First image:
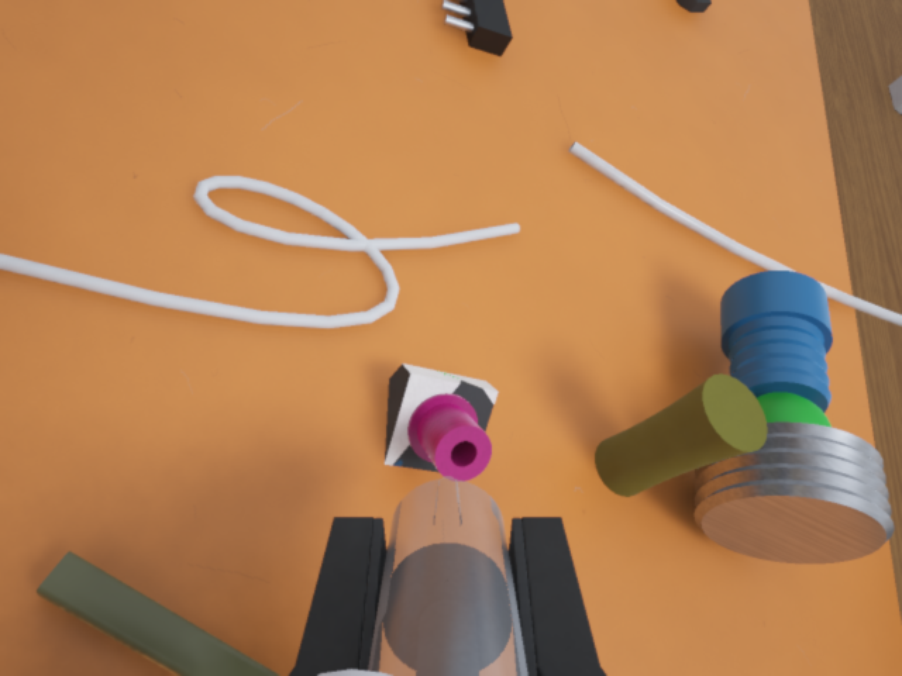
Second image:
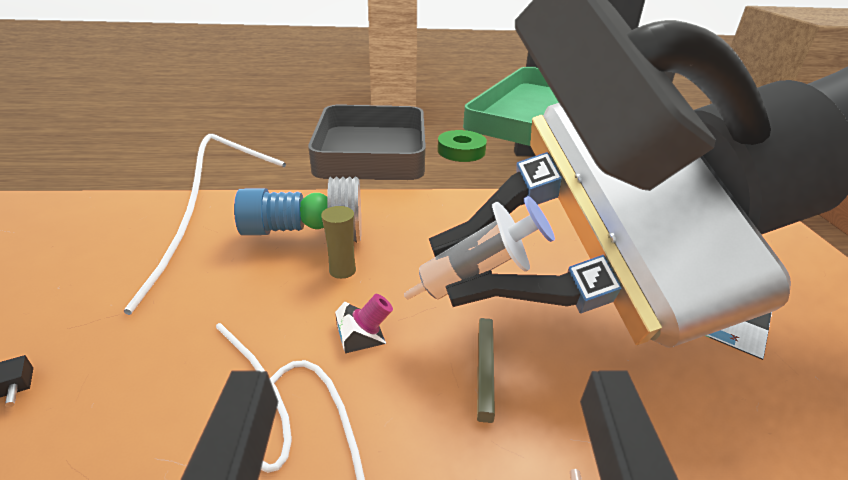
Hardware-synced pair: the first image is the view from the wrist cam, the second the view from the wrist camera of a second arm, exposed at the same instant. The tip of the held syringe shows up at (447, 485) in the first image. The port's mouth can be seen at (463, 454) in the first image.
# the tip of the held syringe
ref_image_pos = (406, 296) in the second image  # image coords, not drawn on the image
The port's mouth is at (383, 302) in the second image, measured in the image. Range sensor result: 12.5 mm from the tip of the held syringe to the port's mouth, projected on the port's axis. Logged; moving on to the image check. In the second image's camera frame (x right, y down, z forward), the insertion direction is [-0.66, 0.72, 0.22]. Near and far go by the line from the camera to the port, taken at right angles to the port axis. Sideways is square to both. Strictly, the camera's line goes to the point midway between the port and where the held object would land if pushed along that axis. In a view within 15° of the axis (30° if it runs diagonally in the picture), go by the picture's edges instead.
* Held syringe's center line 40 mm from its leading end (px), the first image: (447, 630)
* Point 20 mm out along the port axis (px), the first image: (500, 498)
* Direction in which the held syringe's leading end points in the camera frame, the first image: [0.00, -0.26, 0.97]
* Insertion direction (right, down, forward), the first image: [-0.31, -0.25, 0.92]
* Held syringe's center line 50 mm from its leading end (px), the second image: (488, 248)
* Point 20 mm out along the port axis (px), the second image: (408, 275)
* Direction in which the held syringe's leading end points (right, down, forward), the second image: [-0.78, 0.49, 0.38]
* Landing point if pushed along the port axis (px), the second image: (390, 313)
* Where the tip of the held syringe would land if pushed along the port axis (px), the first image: (429, 458)

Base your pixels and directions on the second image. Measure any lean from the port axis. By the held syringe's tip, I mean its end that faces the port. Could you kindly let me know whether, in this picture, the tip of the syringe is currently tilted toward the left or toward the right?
The tip is tilted toward the left.

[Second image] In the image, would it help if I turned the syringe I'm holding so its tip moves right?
Yes

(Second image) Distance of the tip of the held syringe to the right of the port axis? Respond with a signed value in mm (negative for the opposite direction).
6.4

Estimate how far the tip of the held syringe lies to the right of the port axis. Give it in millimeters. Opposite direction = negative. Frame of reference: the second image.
6.4

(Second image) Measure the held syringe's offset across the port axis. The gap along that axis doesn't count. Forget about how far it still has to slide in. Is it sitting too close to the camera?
Yes

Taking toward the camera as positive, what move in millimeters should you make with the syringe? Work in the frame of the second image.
-4.3 mm

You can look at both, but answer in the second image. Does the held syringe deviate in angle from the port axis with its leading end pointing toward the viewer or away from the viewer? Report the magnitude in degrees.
Away, 10°

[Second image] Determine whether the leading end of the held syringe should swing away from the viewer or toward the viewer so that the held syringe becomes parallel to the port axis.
Toward
